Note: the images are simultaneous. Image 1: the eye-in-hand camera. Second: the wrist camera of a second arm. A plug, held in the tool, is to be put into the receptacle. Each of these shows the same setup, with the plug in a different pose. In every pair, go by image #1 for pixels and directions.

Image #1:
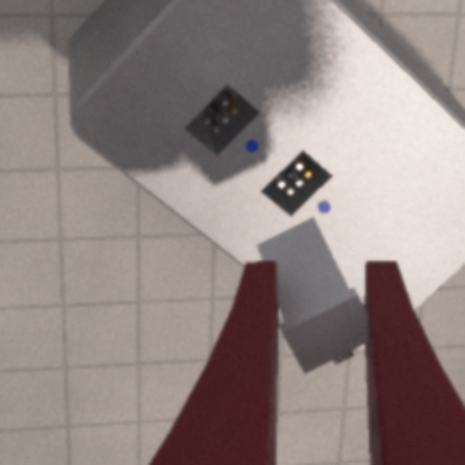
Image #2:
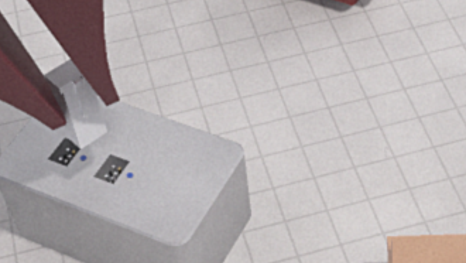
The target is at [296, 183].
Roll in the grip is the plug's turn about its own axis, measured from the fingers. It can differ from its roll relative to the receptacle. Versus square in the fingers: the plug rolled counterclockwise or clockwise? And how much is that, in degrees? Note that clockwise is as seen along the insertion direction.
Counterclockwise, 24 deg

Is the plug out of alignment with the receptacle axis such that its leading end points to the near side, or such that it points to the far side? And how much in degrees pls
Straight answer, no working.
Far side, 2 deg

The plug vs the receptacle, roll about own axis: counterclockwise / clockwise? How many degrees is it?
Clockwise, 21 deg

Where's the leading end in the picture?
[294, 247]

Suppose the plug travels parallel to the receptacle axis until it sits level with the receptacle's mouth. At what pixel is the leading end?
[273, 192]

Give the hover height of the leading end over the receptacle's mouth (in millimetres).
18.0 mm

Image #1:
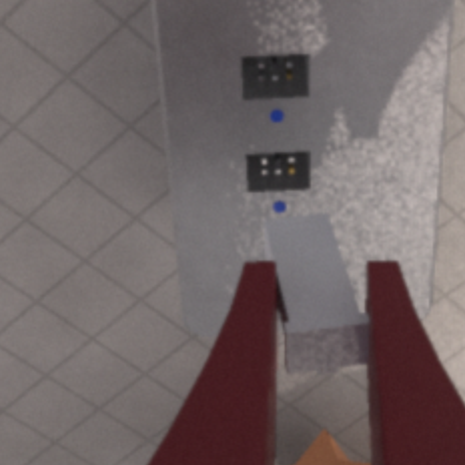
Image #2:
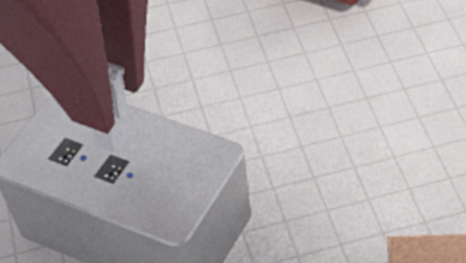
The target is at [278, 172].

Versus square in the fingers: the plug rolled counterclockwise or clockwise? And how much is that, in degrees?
0 deg

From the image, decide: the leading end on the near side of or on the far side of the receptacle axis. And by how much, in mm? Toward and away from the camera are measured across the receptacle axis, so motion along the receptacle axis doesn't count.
Far side, 2.3 mm

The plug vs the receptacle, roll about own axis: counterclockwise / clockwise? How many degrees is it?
0 deg

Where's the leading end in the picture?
[295, 233]

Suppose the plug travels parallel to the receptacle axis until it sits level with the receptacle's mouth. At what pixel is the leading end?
[290, 183]

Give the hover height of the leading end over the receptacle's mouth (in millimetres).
12.1 mm

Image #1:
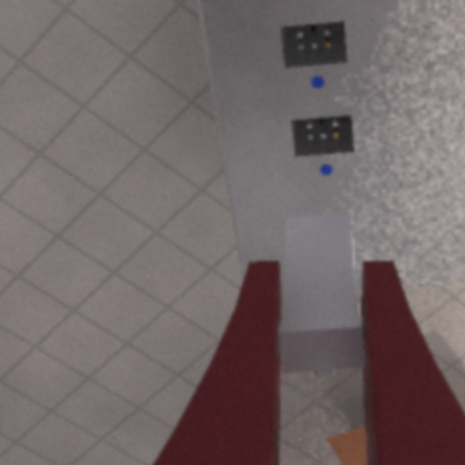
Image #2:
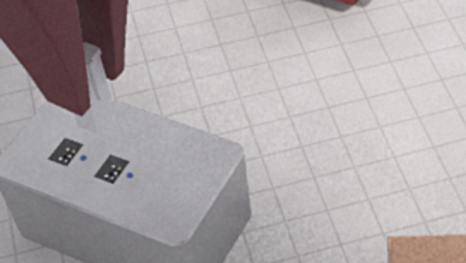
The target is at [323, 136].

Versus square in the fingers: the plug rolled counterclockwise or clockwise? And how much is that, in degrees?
Counterclockwise, 5 deg

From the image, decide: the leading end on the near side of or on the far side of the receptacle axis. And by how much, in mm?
Far side, 1.1 mm

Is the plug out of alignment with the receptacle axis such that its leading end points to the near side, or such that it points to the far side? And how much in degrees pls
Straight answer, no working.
0 deg

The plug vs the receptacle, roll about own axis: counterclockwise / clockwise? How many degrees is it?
0 deg

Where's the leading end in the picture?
[320, 232]

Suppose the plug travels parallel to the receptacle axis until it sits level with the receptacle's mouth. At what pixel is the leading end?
[317, 142]

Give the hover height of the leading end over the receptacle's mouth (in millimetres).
22.9 mm

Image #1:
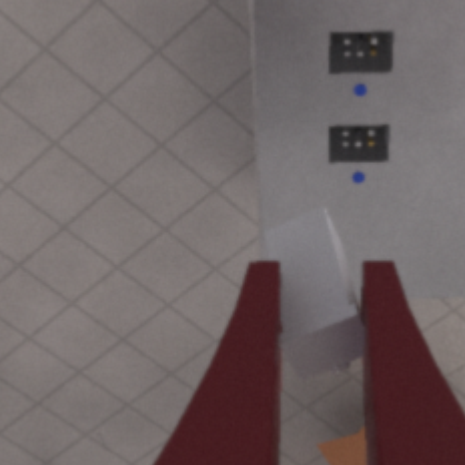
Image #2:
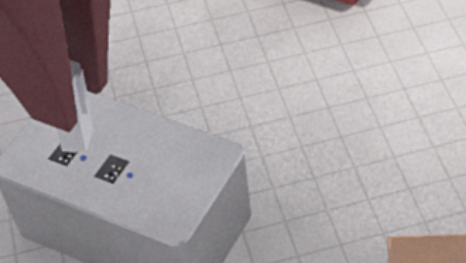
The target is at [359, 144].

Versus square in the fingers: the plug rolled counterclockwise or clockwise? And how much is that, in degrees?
Counterclockwise, 22 deg

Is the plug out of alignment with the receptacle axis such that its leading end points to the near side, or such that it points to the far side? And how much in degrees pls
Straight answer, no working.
0 deg

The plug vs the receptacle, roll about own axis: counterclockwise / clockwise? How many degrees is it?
Counterclockwise, 22 deg

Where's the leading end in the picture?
[302, 234]

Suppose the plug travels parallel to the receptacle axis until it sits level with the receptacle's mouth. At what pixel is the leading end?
[299, 145]

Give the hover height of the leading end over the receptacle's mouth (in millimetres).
22.5 mm
